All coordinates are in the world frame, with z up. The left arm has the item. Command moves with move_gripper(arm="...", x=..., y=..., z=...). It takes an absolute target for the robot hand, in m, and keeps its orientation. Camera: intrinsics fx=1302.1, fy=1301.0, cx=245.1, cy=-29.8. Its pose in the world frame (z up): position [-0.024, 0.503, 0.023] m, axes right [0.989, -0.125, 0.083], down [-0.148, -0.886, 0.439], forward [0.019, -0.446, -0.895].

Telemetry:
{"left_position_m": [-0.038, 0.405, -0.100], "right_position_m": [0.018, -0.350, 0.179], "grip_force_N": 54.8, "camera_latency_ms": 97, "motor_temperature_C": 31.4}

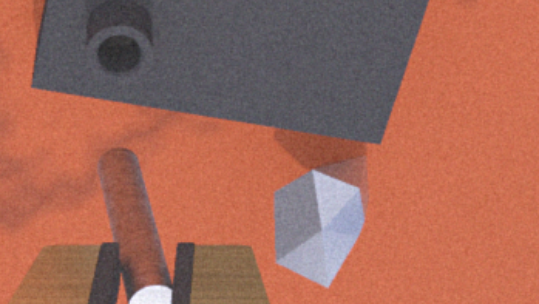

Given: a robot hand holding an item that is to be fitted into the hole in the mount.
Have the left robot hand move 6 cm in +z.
move_gripper(arm="left", x=-0.038, y=0.405, z=-0.040)
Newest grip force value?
54.8 N
